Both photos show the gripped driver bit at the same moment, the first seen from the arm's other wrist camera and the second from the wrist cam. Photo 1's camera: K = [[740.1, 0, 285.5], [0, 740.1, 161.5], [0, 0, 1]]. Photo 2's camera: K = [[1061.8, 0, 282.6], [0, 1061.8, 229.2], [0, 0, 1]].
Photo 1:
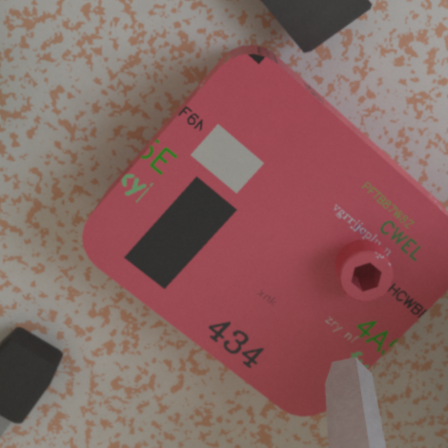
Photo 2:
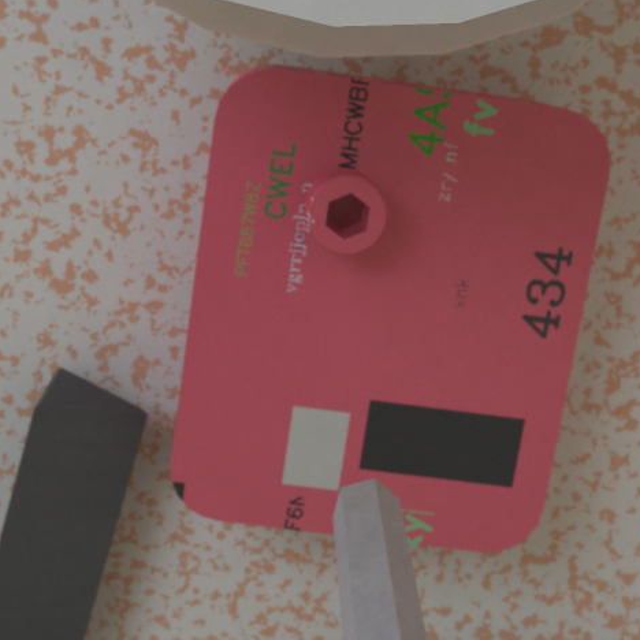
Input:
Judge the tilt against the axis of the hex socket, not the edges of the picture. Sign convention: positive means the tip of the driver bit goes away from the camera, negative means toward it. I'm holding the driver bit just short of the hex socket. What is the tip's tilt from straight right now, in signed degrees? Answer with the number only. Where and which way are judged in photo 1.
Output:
5
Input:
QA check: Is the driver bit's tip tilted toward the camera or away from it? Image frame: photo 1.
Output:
The tip is tilted 5° away from the camera.
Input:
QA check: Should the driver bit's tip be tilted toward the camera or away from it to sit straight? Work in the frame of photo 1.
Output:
The tip should be tilted 5° toward the camera.
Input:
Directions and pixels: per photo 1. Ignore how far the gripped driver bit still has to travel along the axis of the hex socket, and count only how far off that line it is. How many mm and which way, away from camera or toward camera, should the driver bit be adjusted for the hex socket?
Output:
15.7 mm away from the camera.
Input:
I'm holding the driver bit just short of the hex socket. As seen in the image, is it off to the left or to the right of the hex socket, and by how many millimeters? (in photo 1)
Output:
To the left, 8.3 mm
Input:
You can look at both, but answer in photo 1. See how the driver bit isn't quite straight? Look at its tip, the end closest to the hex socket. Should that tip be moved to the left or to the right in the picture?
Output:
Left
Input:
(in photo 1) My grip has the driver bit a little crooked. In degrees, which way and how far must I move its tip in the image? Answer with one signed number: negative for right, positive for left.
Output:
3°
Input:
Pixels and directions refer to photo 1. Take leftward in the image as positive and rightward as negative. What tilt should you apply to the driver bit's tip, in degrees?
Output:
3°
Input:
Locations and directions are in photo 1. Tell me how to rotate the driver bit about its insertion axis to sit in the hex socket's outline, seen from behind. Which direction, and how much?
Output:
Counterclockwise, 5 degrees
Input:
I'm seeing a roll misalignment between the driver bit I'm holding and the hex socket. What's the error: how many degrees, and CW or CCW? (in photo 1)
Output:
5° CW
